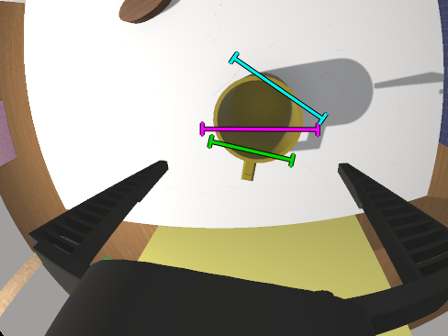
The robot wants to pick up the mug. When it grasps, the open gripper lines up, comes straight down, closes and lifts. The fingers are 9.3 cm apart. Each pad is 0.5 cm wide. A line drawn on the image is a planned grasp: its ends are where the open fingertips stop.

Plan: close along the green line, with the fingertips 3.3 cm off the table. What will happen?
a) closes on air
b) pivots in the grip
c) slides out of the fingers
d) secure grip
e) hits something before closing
d
